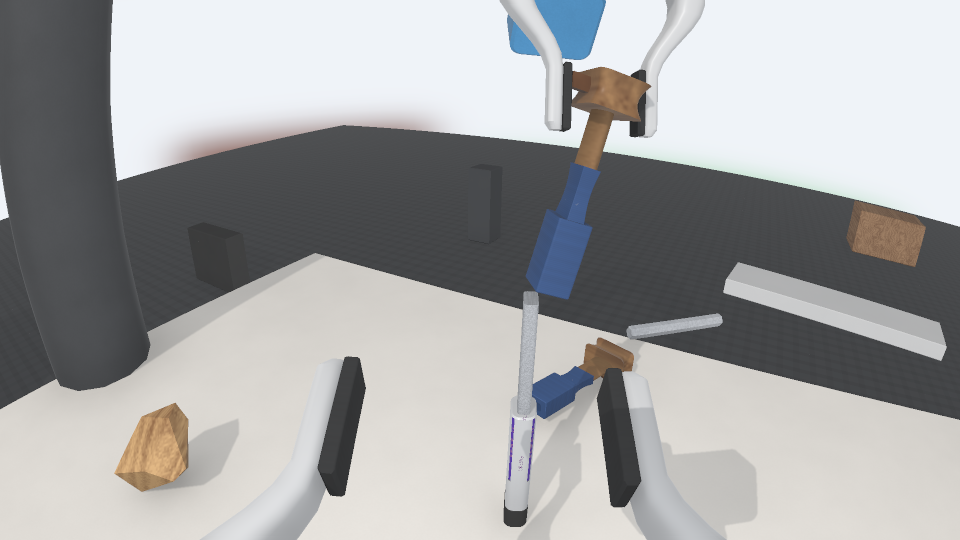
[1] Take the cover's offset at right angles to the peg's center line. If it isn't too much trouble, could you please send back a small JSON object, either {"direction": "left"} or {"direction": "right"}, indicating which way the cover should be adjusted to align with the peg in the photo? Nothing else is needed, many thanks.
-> {"direction": "left"}
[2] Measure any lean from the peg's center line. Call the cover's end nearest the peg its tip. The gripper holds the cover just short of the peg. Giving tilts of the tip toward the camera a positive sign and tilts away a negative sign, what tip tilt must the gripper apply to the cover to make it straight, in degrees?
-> -11°
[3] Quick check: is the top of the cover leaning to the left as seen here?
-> No.
